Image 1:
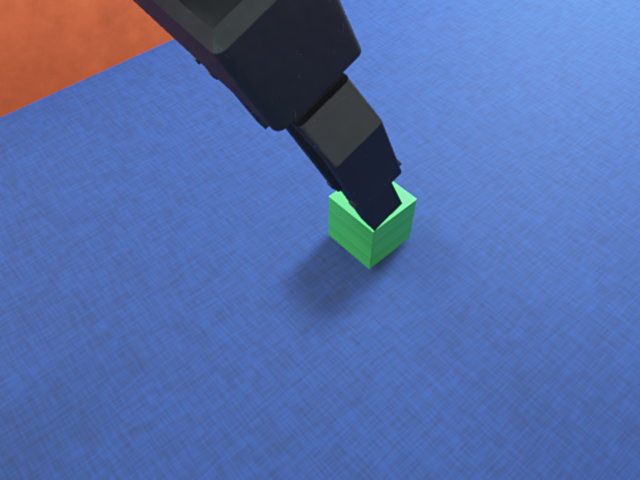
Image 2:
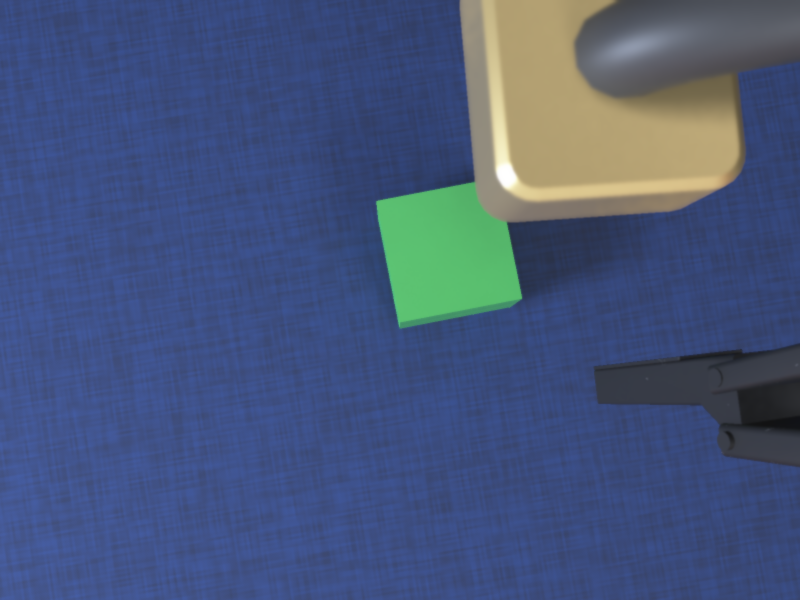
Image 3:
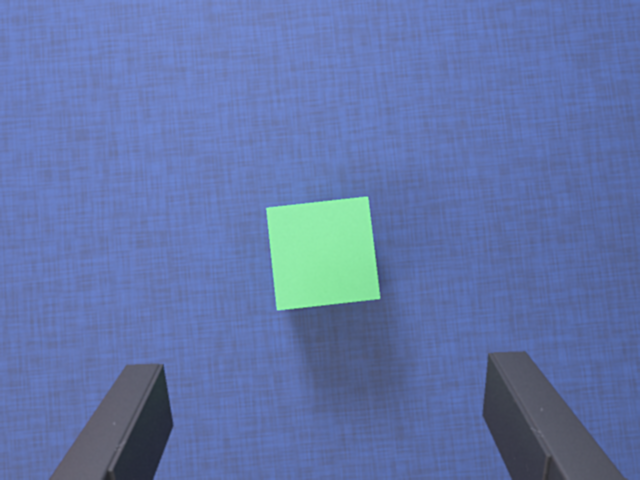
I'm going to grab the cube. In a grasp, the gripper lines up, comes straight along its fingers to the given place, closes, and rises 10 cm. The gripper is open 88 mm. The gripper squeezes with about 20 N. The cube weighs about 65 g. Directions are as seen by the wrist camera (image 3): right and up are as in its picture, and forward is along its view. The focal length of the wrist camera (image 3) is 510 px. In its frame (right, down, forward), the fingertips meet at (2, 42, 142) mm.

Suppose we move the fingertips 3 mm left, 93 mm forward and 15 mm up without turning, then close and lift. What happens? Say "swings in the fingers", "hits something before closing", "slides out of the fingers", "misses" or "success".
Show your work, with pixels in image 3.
Open fingertips: (222, 300) and (412, 294)
Their height above the table: 11 mm
Way in: clear.
The fingers overlap it by 29 mm from their tips.
Width at the pads: 41 mm
Once gripped, the pads press on it head-on.
Weight: about 65 g
Center of mass: (322, 255)
The pads can hold that.
Answer: success
